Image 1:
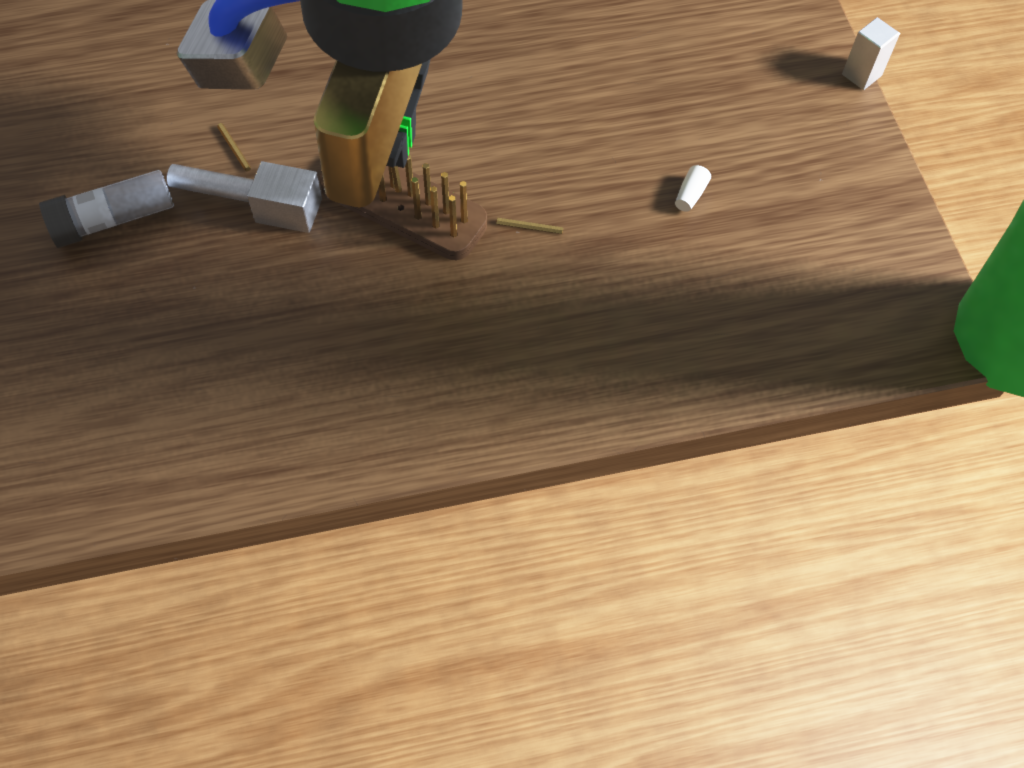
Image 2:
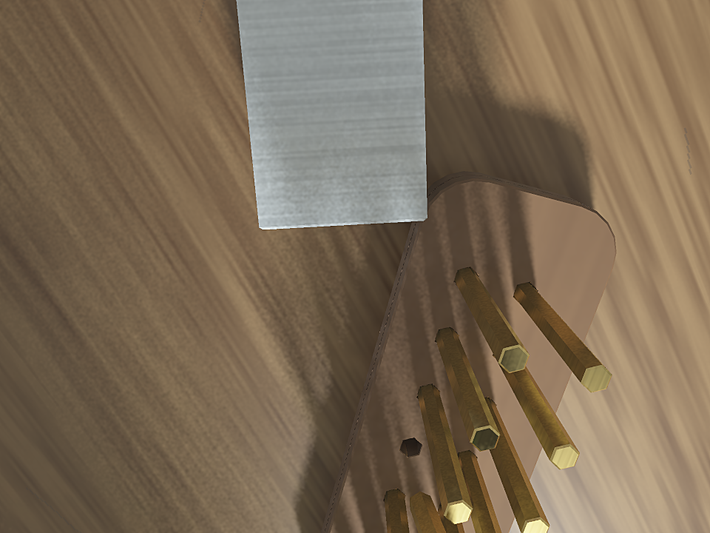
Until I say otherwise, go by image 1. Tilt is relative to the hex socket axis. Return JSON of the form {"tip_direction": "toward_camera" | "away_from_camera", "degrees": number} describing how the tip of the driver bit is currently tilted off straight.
{"tip_direction": "toward_camera", "degrees": 8}
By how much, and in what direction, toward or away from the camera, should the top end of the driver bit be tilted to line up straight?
8° toward the camera
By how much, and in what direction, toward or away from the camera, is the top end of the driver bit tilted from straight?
8° away from the camera
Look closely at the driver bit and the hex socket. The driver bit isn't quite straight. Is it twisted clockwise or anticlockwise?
anticlockwise
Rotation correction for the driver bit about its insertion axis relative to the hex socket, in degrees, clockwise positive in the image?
+16
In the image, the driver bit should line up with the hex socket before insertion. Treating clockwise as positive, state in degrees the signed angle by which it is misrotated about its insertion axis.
-16°
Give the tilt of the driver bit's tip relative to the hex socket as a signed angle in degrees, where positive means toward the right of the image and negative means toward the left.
+3°
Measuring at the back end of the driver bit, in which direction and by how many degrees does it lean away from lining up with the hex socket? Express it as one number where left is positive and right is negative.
+3°
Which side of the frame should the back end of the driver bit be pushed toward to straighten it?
Right
